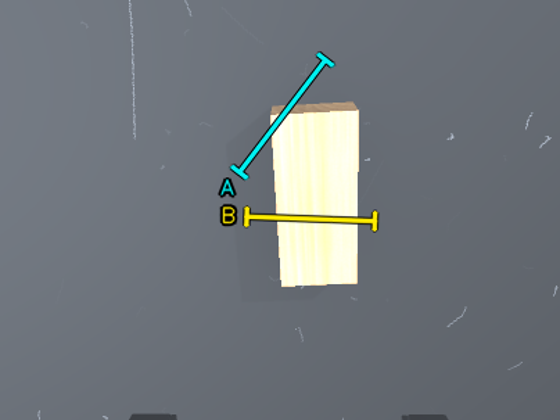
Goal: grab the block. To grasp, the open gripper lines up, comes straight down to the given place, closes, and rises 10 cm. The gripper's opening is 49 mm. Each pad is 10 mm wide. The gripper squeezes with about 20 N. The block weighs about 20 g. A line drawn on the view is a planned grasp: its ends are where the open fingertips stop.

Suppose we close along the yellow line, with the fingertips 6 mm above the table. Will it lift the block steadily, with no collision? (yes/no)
yes
